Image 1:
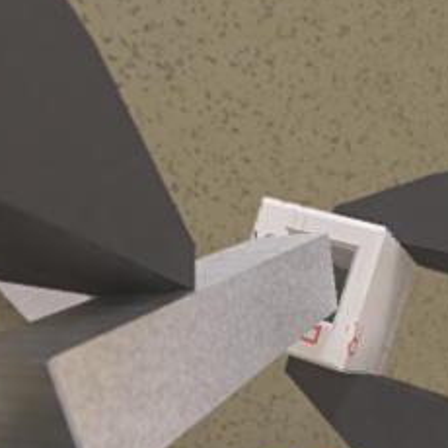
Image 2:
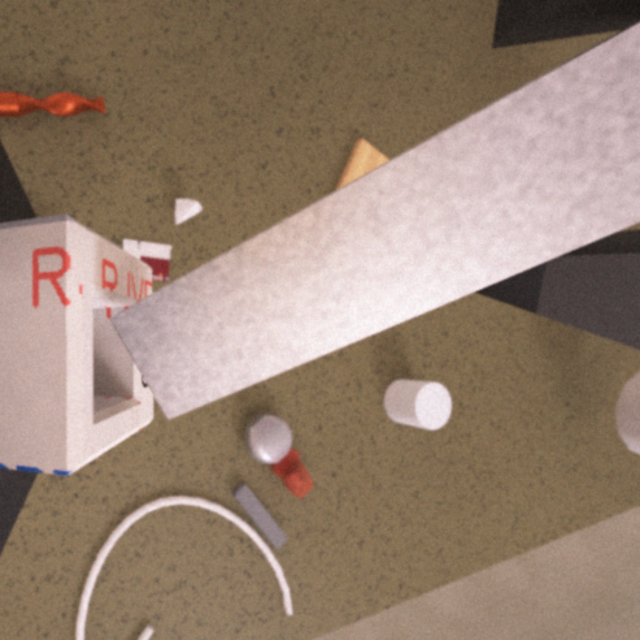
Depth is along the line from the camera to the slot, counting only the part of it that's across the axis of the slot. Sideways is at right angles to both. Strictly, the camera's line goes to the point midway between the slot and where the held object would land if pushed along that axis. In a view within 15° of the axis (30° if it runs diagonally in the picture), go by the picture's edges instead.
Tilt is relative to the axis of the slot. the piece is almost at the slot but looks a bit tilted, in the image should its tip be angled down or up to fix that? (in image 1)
its tip should be angled down.
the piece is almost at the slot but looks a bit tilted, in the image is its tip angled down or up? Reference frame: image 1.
its tip is angled up.
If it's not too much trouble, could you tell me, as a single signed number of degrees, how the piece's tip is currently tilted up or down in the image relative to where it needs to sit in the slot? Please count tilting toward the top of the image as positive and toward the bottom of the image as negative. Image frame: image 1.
+24°
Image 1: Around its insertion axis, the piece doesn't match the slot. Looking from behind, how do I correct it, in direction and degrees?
Clockwise by 17°
